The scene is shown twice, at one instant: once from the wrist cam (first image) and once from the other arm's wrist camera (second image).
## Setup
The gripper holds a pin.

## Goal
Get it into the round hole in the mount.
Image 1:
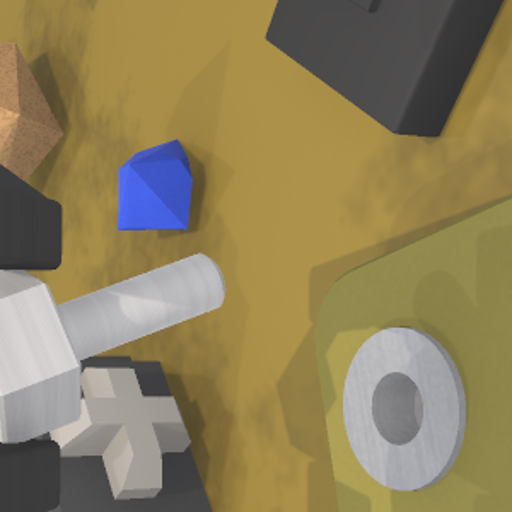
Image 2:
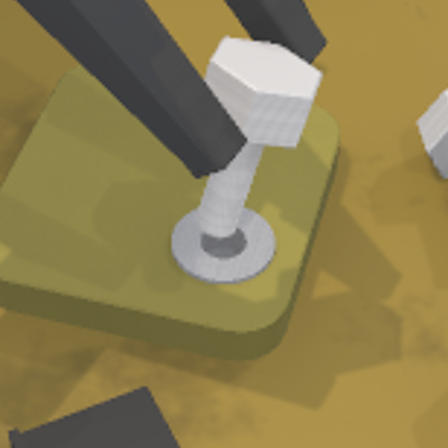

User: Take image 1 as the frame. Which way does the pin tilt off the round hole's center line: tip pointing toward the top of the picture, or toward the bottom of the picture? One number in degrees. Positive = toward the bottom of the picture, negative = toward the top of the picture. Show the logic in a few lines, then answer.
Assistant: Tip at [213, 278]
30 mm back along its center line: [10, 354]
If it were straight, that would be at [5, 272]
The difference has a component of 81.0 px toward the bottom of the picture
At about 7.89 px/mm, that's 81.0 / 7.89 = 10.3 mm
Its back end leans asin(10.3 / 30) = 20° that way, so its tip points toward the top of the picture
Answer: -20
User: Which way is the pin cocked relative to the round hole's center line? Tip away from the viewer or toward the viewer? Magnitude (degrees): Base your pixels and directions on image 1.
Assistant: 7° toward
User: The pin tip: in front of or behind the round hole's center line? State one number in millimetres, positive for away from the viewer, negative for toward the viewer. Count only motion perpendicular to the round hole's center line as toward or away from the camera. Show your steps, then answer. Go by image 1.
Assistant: Image 1: tip at [213, 278], round hole at [396, 408]
Image 2: tip at [214, 228], round hole at [223, 241]
Let g be the gap along the axis, d the offset away from image 1's camera, and s the offset downward in image 1
s ≈ -17.6 mm
In image 1 it looks 22.1 mm out along the axis: 0.75 g + 0.66 d + 0.05 s = 22.1
In image 2 it looks 2.3 mm out along the axis: 0.67 g - 0.35 d + 0.65 s = 2.3
Solving: g = 24.3 mm, d = 7.2 mm
Answer: 7.2
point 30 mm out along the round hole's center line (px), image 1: [205, 413]
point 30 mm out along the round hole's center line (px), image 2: [225, 138]
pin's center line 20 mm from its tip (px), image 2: [243, 139]
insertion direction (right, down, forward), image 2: [-0.07, 0.65, 0.76]
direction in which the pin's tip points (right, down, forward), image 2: [-0.31, 0.79, 0.53]
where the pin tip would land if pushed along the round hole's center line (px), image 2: [212, 309]
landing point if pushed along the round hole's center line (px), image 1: [360, 282]
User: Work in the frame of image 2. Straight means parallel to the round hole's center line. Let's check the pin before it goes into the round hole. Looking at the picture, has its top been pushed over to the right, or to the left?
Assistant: Right
